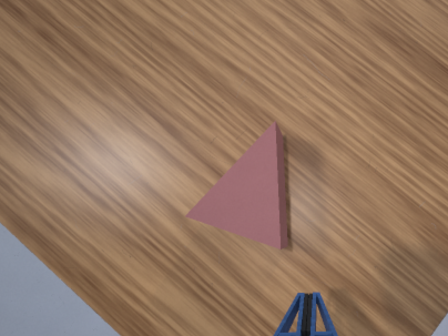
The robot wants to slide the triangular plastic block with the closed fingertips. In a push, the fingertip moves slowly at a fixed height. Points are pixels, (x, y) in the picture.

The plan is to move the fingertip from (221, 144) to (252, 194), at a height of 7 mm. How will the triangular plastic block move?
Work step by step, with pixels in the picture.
In the picture, it goes mostly down.
The center of mass is at (253, 196). Projected to the push's height, it's at (257, 198).
The push's line passes through the center of mass.
Pushing down, through the center of mass, slides it with almost no turn.
Answer: It slides along with almost no turn.
